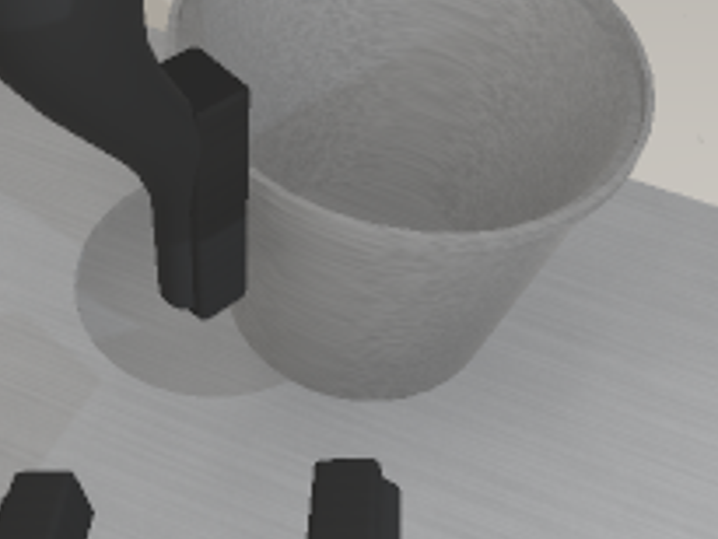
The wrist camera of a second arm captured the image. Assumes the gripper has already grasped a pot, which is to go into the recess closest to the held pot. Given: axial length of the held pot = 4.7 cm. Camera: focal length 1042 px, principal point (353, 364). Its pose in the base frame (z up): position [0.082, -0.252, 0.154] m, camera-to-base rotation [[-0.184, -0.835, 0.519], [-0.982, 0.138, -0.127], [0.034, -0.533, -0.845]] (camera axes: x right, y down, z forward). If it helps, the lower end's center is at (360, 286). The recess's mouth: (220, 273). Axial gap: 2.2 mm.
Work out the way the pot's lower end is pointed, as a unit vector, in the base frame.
[0.01, 0.10, -1.00]
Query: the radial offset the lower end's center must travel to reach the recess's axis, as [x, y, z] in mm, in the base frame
[7.6, 21.0, 0.0]
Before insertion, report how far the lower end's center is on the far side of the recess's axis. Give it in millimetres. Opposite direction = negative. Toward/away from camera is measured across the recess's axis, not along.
-5
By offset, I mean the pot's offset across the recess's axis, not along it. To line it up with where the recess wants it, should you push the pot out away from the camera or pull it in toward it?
Push out
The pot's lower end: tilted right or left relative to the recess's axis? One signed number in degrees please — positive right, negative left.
-6
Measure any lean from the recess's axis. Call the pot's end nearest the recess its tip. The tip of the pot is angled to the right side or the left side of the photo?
It is angled to the left side.
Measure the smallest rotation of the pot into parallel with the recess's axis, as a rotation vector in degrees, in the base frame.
[-6, 1, 0]
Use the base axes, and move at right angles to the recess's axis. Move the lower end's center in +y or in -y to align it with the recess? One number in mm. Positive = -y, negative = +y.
-21
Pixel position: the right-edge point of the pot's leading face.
(490, 290)
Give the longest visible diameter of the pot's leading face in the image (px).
267 px
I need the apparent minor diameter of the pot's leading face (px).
212 px
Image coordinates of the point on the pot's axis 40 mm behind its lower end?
(405, 93)
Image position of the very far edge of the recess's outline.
(222, 166)
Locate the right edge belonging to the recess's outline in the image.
(364, 269)
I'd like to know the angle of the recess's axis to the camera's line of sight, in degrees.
37°
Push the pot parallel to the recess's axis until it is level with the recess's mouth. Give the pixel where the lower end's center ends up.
(359, 294)
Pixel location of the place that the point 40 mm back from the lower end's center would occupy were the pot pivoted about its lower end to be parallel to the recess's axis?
(373, 92)
